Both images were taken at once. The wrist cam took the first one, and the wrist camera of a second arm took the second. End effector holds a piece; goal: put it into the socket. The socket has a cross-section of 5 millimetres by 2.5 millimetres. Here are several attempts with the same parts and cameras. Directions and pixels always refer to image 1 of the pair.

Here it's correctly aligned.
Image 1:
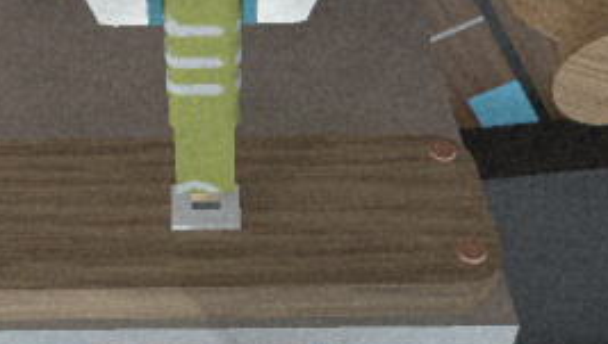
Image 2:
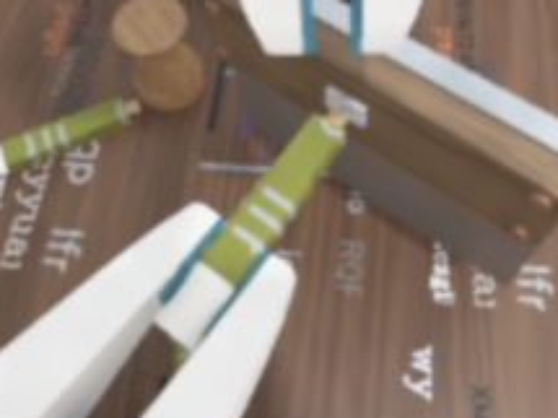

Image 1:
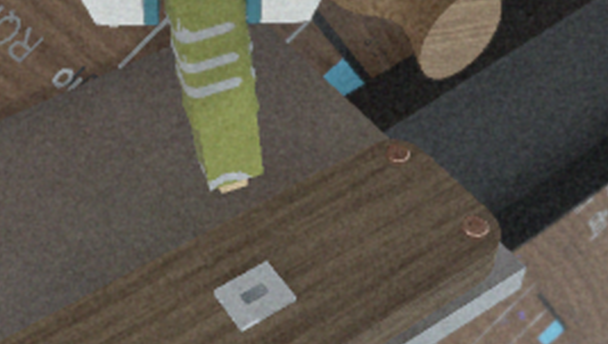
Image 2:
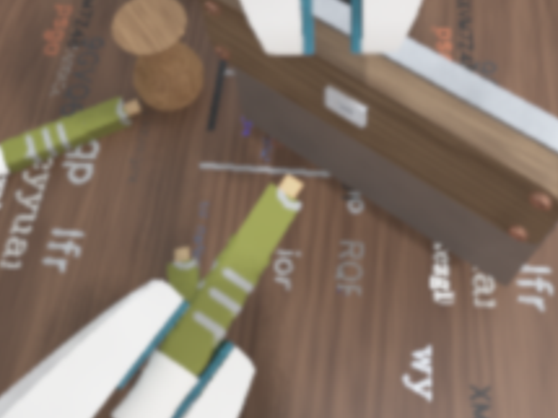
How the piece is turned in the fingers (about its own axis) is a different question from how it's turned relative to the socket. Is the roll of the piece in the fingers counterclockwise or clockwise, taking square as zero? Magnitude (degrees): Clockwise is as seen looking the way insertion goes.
Counterclockwise, 16 degrees

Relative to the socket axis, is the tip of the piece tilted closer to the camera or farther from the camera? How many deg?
Farther, 2 degrees

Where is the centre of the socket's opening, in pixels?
[254, 293]

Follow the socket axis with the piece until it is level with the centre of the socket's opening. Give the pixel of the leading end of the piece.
[236, 257]

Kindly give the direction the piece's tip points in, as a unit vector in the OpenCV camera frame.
[0.13, 0.74, 0.66]

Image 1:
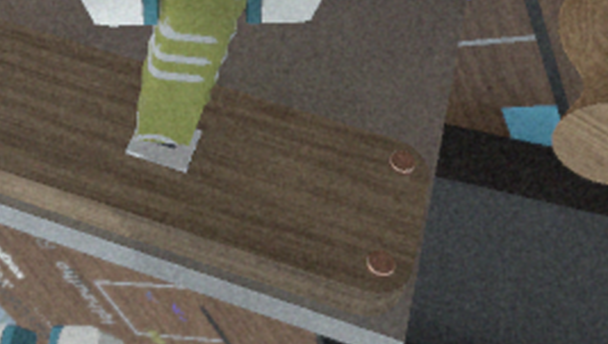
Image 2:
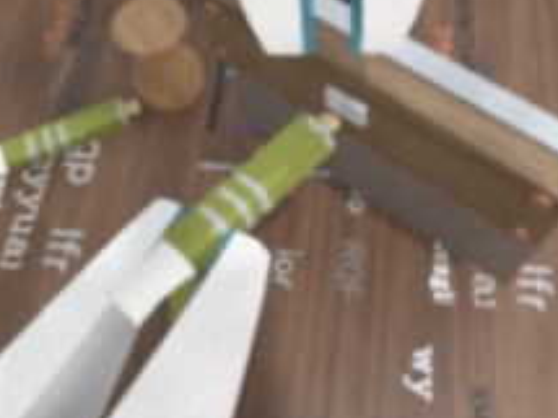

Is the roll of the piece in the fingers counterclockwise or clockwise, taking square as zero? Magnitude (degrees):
Clockwise, 2 degrees

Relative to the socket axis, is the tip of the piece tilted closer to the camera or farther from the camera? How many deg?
Farther, 9 degrees

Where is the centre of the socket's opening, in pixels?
[164, 140]

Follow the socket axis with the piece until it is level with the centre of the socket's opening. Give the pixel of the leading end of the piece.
[157, 154]

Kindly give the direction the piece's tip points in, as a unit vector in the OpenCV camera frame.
[-0.16, 0.55, 0.82]

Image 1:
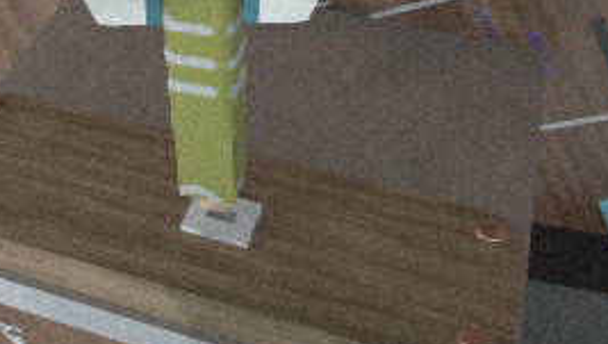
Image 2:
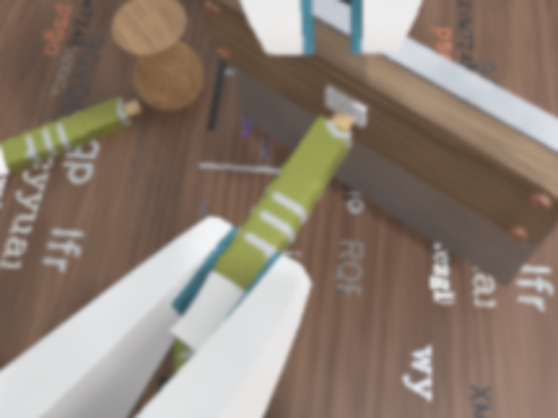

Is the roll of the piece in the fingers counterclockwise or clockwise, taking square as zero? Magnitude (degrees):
Clockwise, 18 degrees

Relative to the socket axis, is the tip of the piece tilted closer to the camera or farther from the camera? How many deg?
Closer, 1 degree

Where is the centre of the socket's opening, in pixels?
[222, 214]

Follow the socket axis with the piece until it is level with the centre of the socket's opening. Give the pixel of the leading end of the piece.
[214, 211]

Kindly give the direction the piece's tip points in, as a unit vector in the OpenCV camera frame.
[0.06, 0.81, 0.58]
